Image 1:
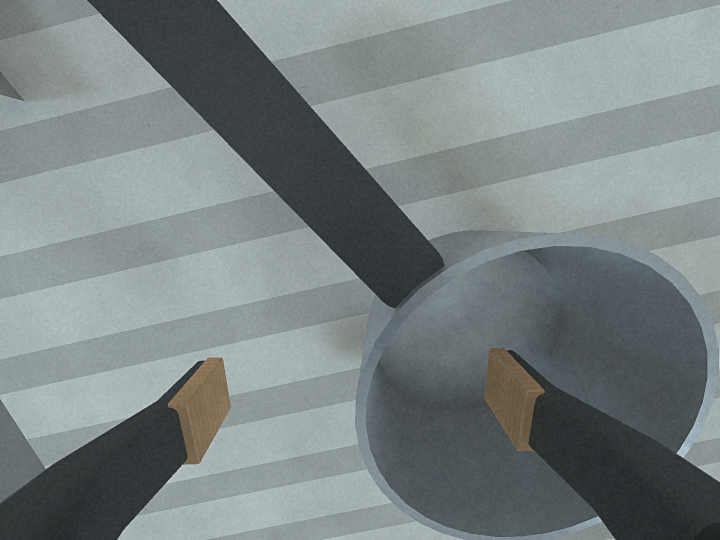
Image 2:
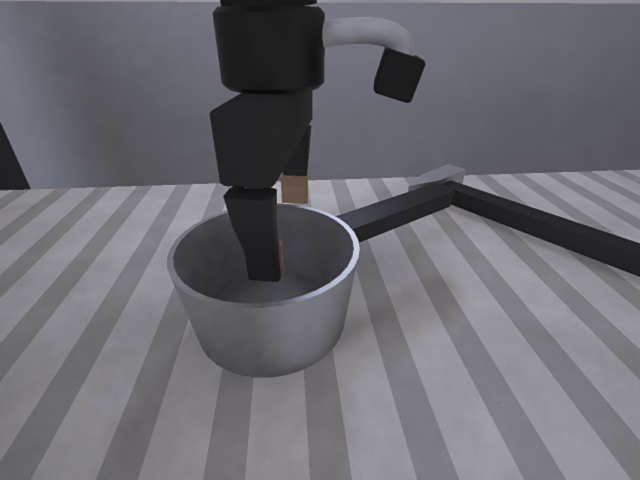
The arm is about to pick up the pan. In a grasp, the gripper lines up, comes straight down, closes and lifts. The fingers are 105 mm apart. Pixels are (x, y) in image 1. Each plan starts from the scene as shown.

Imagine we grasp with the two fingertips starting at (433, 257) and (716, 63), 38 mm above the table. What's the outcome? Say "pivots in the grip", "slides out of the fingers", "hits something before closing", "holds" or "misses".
hits something before closing

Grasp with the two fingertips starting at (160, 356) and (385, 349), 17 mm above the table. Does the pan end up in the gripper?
Yes.

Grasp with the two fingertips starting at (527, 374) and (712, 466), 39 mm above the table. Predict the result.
It's held firmly, and lifts cleanly.

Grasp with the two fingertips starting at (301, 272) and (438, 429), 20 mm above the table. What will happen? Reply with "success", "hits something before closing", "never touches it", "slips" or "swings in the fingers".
hits something before closing

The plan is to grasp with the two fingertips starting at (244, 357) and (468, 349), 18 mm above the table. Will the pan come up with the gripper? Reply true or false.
true
